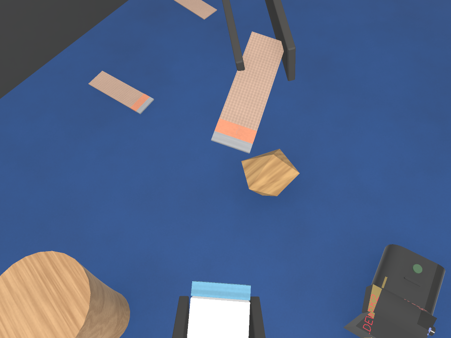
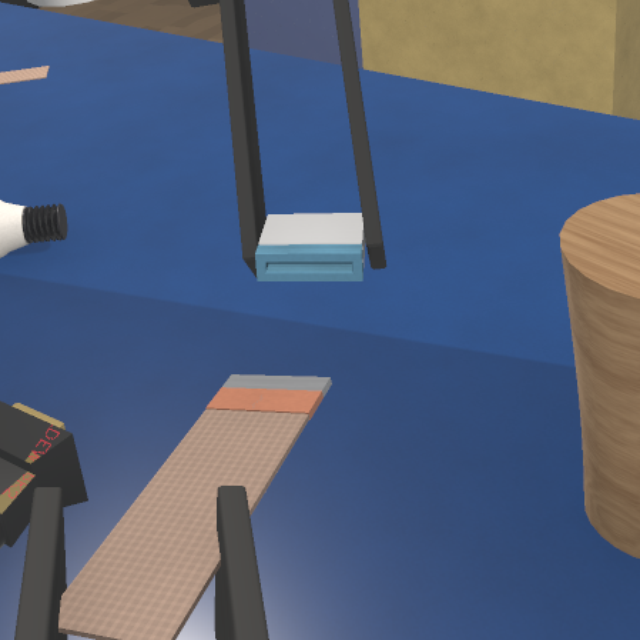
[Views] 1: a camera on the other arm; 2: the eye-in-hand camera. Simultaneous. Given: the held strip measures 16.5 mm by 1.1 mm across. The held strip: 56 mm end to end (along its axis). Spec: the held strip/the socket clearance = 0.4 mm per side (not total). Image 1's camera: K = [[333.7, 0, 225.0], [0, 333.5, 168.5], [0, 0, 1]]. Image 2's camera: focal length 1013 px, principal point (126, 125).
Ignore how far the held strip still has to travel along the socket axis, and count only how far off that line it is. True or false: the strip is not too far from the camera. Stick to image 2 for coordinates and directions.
True
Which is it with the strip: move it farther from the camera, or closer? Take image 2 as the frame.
Move it farther from the camera, 4.1 mm.
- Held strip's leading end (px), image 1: (230, 146)
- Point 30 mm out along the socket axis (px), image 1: (227, 203)
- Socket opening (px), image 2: (308, 267)
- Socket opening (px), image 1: (221, 283)
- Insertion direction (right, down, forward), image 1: [-0.07, 0.95, -0.29]
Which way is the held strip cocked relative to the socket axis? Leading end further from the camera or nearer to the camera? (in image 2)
Nearer
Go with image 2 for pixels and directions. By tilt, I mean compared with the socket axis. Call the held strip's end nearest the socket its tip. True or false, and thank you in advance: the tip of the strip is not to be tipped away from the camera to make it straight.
False
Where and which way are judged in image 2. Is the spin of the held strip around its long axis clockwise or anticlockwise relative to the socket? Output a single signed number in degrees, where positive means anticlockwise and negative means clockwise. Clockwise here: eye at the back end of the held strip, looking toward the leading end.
8
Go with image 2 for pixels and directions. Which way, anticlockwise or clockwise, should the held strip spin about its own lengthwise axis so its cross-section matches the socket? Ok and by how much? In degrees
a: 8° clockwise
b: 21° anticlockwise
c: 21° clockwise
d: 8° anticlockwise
a
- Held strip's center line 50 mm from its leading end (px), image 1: (265, 47)
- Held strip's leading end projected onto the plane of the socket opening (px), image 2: (307, 248)
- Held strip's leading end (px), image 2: (280, 379)
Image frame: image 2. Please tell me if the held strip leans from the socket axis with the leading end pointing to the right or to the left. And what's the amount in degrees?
Right, 14°
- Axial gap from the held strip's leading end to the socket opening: 52.7 mm
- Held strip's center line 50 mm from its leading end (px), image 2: (126, 601)
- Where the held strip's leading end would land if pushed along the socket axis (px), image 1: (220, 283)
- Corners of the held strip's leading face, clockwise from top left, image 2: (231, 374), (330, 377), (331, 383), (233, 380)
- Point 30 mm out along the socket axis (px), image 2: (295, 335)
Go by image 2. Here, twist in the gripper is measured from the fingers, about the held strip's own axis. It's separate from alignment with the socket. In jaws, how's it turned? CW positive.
-15°
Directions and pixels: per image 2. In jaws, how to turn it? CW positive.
+15°
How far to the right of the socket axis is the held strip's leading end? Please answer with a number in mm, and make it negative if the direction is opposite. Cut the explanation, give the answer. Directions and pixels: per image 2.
-1.0
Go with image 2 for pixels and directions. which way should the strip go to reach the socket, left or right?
right
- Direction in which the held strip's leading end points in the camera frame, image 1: [-0.32, 0.90, -0.29]
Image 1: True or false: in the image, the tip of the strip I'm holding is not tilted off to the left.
False
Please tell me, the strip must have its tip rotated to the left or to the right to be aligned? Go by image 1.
To the right.
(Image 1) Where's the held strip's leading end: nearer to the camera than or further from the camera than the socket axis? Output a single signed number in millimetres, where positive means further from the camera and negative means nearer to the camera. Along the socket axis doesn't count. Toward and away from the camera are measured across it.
-4.2
